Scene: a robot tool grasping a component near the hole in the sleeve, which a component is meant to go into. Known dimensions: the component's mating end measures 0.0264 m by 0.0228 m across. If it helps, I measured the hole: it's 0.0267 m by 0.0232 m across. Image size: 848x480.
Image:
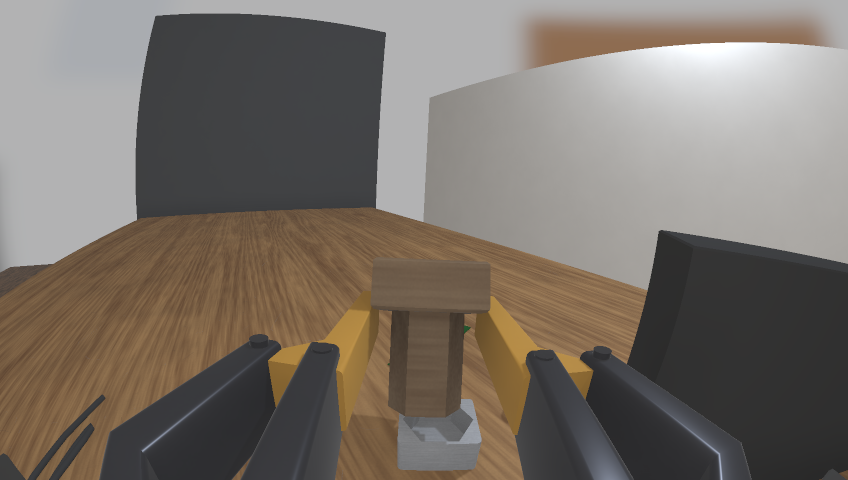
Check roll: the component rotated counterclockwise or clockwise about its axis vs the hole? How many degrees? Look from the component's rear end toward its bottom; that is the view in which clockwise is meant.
1 deg clockwise
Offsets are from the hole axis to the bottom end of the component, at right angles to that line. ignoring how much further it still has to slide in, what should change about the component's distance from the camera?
make it farther
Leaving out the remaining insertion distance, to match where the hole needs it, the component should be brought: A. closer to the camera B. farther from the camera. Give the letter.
B
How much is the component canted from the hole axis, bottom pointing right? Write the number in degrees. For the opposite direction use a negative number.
2
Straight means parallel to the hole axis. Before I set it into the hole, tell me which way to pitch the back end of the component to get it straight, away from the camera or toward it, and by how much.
Toward the camera by 25°
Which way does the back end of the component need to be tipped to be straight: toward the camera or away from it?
The back end needs to be tipped toward the camera.
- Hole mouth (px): (438, 419)
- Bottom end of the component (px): (424, 407)
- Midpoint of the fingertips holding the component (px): (427, 315)
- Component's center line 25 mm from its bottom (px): (427, 341)
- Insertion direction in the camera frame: [-0.05, 0.98, 0.20]
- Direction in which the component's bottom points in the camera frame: [-0.04, 0.97, -0.23]
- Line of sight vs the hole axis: 47 deg
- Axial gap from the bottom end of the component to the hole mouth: 6.6 mm
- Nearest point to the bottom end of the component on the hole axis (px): (439, 407)
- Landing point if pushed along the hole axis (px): (423, 420)
